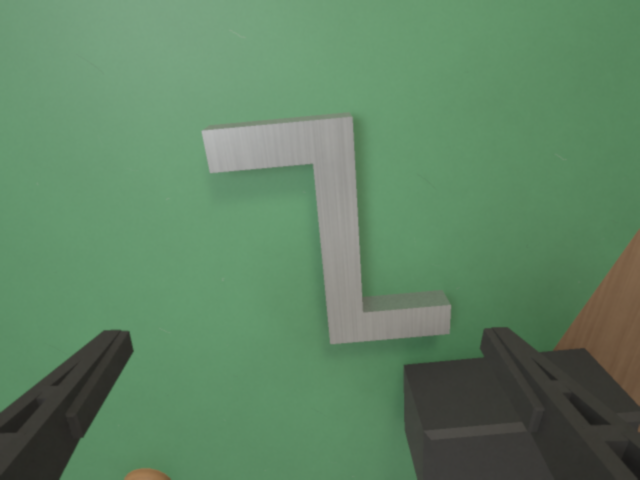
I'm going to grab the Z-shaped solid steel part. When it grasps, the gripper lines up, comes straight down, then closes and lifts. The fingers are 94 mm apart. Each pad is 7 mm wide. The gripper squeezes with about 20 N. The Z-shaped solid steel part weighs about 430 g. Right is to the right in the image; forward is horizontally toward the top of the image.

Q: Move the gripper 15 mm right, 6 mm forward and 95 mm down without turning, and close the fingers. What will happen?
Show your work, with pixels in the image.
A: Open fingertips: (239, 202) and (438, 202)
Their height above the table: 7 mm
Way in: clear.
The fingers overlap it by 8 mm from their tips.
Width at the pads: 18 mm
Once gripped, the pads press on it about 5° from head-on.
Weight: about 430 g
Center of mass: (339, 237), 18 mm horizontally from the middle of where it's gripped
The pads can hold that.
Answer: It's held firmly, and lifts cleanly.
